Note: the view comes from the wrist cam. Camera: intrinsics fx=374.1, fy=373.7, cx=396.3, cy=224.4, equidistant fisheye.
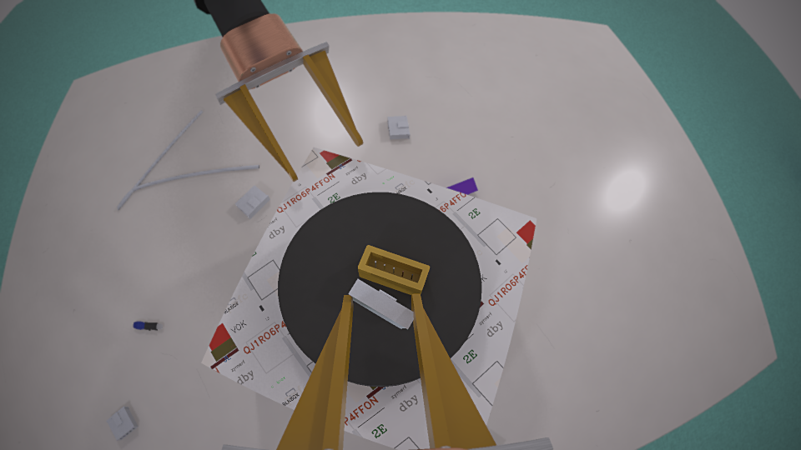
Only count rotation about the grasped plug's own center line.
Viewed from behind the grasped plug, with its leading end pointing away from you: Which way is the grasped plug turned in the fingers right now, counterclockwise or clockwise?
clockwise
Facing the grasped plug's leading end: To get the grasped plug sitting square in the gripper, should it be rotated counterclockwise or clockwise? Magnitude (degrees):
32° clockwise
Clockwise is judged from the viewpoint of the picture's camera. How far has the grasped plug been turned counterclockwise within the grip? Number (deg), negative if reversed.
-32
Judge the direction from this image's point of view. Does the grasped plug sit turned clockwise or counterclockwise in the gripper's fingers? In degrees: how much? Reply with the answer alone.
32° clockwise
